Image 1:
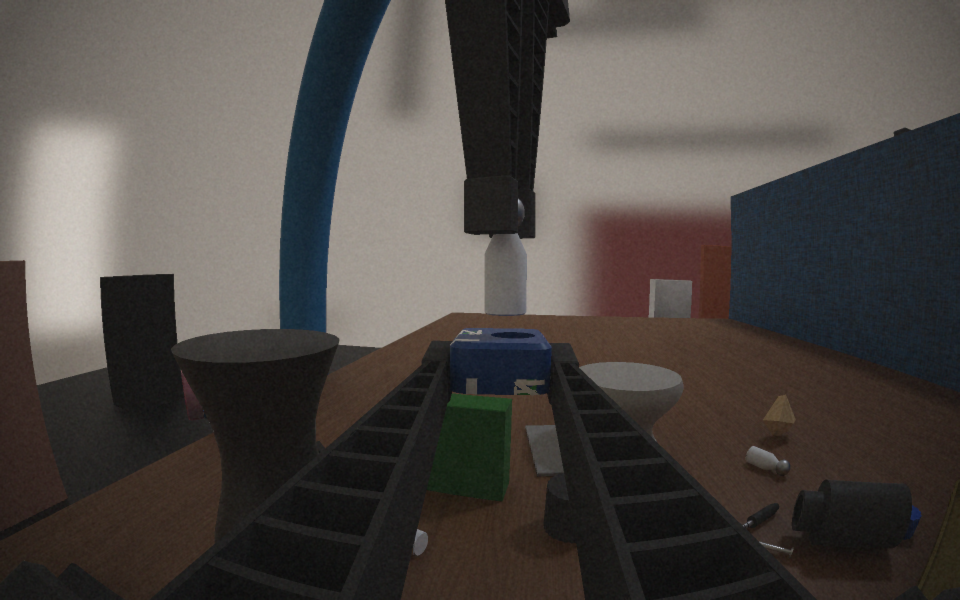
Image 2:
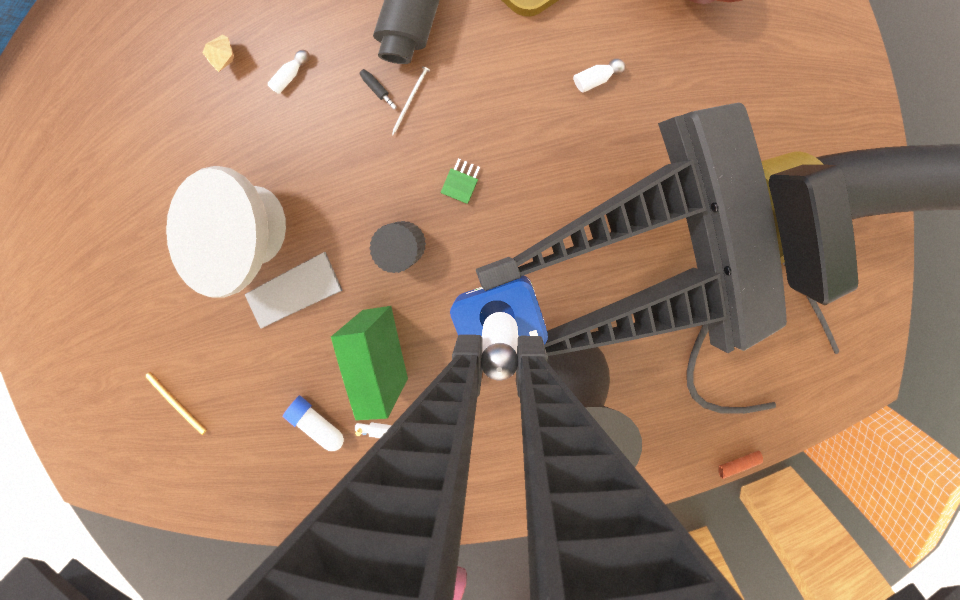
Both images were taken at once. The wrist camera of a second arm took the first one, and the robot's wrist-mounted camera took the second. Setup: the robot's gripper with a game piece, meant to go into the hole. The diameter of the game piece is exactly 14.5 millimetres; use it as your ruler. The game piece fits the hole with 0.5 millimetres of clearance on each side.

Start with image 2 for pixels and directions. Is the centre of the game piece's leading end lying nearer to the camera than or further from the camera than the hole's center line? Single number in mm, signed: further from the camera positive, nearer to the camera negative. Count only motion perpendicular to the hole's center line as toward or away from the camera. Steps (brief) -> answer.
Image 2: leading end at (500, 328), hole at (497, 317)
Image 1: leading end at (505, 313), hole at (512, 335)
Let g be the gap along the axis, d the offset away from image 2's camera, and s the offset to the right in image 2
s ≈ 1.9 mm
In image 2 it looks 4.3 mm out along the axis: 0.3 g + 0.95 d - 0.02 s = 4.3
In image 1 it looks 7.3 mm out along the axis: 0.99 g + 0.06 d - 0.13 s = 7.3
Solving: g = 7.5 mm, d = 2.2 mm
Answer: 2.2
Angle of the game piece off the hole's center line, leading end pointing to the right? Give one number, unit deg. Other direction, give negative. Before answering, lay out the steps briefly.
Leading end at (500, 328)
30 mm back along its center line: (499, 356)
If it were straight, that would be at (497, 356)
The difference has a component of 2.3 px to the right
At about 2.86 px/mm, that's 2.3 / 2.86 = 0.8 mm
Its rear end leans asin(0.8 / 30) = 2° that way, so its leading end points to the left
Answer: -2
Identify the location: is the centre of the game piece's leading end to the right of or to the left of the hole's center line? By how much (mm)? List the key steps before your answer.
Leading end at (500, 328), hole at (497, 317)
Gap along the axis ≈ 7.5 mm
Pushed straight in, it lands at (500, 322)
Its miss has a component of 4.4 px to the right
Scale that way ≈ 2.28 px/mm
Offset = 4.4 / 2.28 = 1.9 mm
Answer: 1.9 mm right
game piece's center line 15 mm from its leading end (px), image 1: (505, 269)
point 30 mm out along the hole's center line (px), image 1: (514, 248)
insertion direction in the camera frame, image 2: [0.07, -0.26, 0.96]
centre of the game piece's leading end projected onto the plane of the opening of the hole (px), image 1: (504, 335)
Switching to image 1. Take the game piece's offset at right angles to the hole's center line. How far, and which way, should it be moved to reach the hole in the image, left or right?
2.8 mm right
